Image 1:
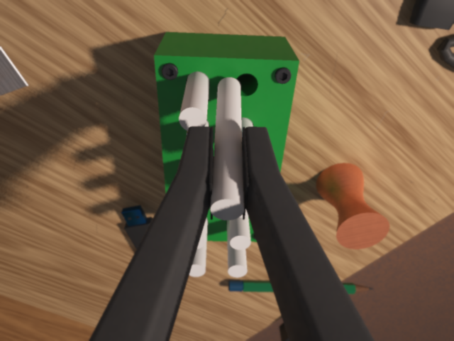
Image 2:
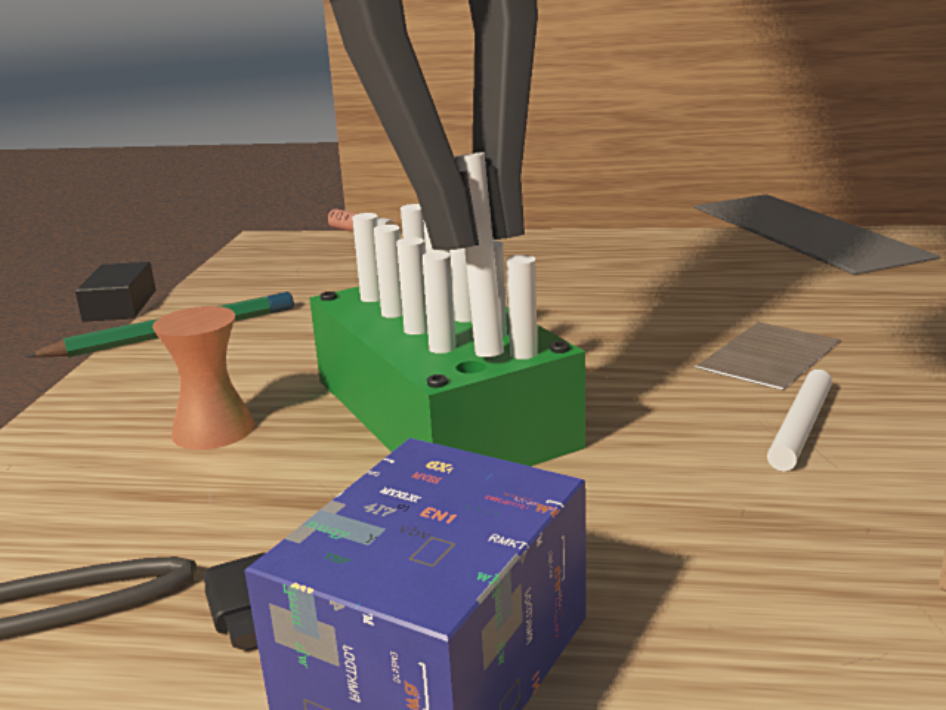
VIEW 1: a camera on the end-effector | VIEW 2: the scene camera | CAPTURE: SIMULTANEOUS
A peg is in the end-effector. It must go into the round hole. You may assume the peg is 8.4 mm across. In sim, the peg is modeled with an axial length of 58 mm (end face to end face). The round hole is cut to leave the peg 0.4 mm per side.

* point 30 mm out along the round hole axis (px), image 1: (252, 122)
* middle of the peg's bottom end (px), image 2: (489, 352)
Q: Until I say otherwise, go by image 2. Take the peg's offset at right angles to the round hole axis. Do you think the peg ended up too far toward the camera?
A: No
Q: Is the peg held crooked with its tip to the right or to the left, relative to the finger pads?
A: left
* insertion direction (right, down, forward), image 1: [-0.02, -0.59, 0.81]
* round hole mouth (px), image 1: (246, 85)
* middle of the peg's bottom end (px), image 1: (229, 87)
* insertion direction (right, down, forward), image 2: [0.05, 0.91, 0.40]
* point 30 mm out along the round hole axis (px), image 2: (465, 271)
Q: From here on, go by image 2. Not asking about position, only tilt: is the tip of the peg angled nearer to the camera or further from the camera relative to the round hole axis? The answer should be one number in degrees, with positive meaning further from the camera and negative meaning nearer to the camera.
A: -8
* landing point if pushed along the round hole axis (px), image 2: (490, 361)
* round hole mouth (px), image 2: (470, 367)
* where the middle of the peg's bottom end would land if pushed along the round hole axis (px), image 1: (228, 84)
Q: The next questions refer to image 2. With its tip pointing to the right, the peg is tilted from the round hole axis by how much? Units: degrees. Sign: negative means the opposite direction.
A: 3
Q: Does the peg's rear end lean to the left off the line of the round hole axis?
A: yes
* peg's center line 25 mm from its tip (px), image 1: (228, 128)
